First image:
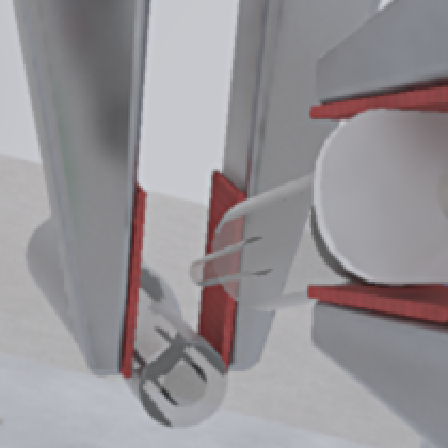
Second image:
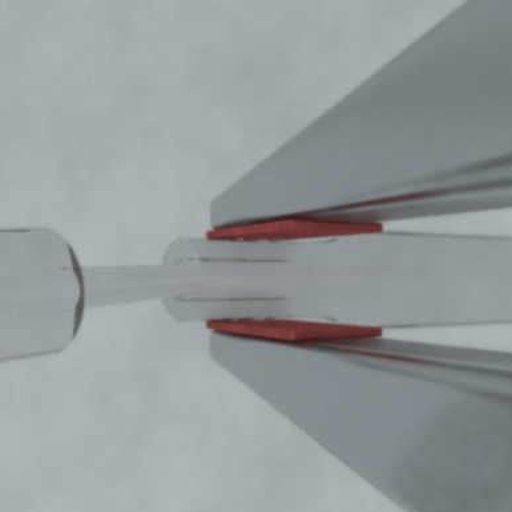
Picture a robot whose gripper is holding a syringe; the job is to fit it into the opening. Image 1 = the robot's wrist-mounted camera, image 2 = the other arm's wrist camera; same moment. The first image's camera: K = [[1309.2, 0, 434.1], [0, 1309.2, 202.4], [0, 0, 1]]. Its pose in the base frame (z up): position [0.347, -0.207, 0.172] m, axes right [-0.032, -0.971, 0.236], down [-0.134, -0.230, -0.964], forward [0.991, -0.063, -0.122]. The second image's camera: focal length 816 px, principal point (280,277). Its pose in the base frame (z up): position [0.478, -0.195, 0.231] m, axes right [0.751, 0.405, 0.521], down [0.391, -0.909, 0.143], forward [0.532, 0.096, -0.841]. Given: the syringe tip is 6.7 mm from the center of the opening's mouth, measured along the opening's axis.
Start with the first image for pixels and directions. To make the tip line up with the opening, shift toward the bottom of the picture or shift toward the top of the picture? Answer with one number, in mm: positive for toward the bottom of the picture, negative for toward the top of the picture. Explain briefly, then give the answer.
Tip at (202,272), opening at (184,385)
Gap along the axis ≈ 6.7 mm
Pushed straight in, it lands at (191,262)
Its miss has a component of 121.4 px toward the top of the picture
Scale that way ≈ 6.67 px/mm
Offset = 121.4 / 6.67 = 18.2 mm
So: 18.2

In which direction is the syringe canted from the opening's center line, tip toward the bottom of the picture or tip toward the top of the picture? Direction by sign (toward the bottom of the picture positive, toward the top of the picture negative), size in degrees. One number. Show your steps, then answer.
Tip at (202,272)
50 mm back along its center line: (354,228)
If it were straight, that would be at (325,369)
The difference has a component of 132.2 px toward the top of the picture
At about 9.17 px/mm, that's 132.2 / 9.17 = 14.4 mm
Its rear end leans asin(14.4 / 50) = 17° that way, so its tip points toward the bottom of the picture
So: 17

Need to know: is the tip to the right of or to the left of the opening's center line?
Right

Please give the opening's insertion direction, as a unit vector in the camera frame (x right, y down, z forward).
[-0.42, -0.16, 0.90]

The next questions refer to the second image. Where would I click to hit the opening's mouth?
(177,279)

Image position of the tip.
(197,278)

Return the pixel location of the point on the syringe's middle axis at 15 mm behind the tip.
(110,285)

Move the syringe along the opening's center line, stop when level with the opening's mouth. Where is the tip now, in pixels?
(239,278)
